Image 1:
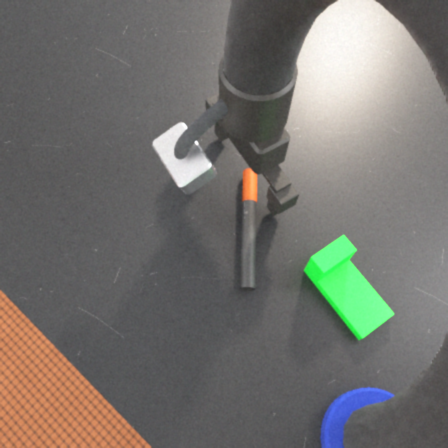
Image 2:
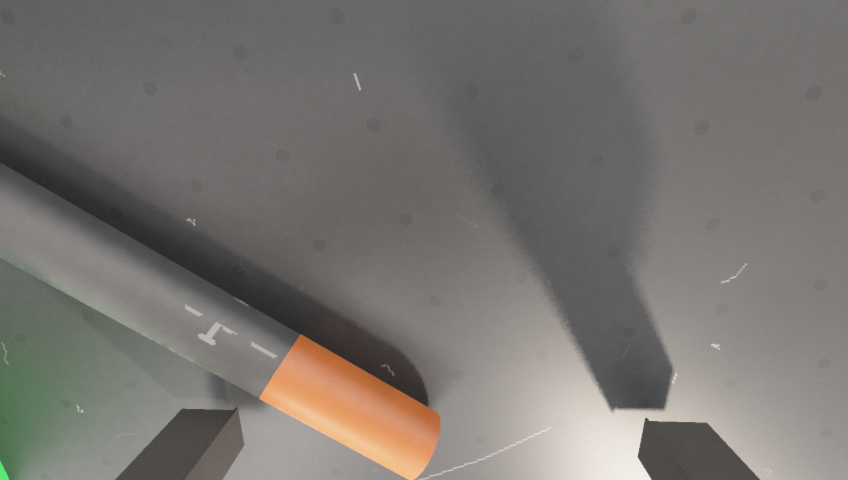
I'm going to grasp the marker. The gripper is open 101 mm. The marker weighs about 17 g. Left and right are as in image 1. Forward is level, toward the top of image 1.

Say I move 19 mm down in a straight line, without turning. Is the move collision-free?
No.
